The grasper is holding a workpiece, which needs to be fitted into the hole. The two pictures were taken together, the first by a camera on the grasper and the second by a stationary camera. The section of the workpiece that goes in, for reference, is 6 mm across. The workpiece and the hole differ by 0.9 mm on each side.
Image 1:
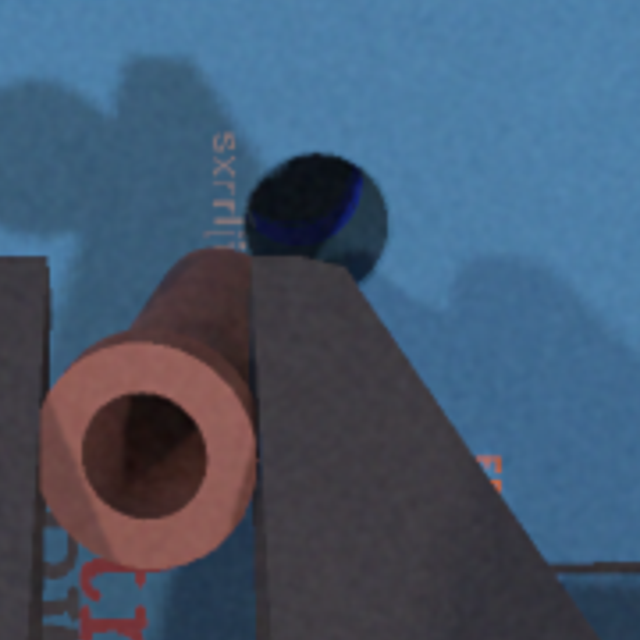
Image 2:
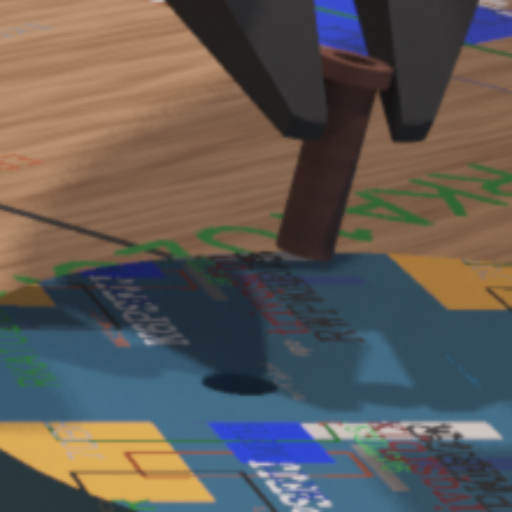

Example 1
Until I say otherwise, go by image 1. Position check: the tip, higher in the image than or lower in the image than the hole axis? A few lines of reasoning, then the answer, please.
Tip at (218, 311), hole at (317, 225)
Gap along the axis ≈ 13.8 mm
Pushed straight in, it lands at (209, 246)
Its miss has a component of 21.1 px down in the image
Scale that way ≈ 18.45 px/mm
Offset = 21.1 / 18.45 = 1.1 mm
Answer: lower

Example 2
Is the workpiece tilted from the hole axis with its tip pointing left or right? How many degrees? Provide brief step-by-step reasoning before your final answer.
Tip at (218, 311)
20 mm back along its center line: (146, 450)
If it were straight, that would be at (239, 451)
The difference has a component of 92.3 px left
At about 27.67 px/mm, that's 92.3 / 27.67 = 3.3 mm
Its tail end leans asin(3.3 / 20) = 9° that way, so its tip points right
Answer: right, 9°

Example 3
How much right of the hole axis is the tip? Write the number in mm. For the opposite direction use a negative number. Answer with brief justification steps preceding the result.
Tip at (218, 311), hole at (317, 225)
Gap along the axis ≈ 13.8 mm
Pushed straight in, it lands at (209, 246)
Its miss has a component of 107.9 px left
Scale that way ≈ 18.47 px/mm
Offset = 107.9 / 18.47 = 5.8 mm
Answer: -5.8
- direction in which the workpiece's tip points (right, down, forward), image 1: [0.17, -0.01, 0.99]
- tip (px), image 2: (303, 251)
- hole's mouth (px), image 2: (239, 383)
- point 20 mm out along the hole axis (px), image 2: (257, 194)
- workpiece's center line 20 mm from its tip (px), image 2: (353, 65)
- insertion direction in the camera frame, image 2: [-0.09, 0.97, 0.21]
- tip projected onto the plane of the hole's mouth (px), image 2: (291, 380)

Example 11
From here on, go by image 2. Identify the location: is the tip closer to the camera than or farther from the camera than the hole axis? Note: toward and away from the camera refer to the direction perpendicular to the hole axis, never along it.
farther
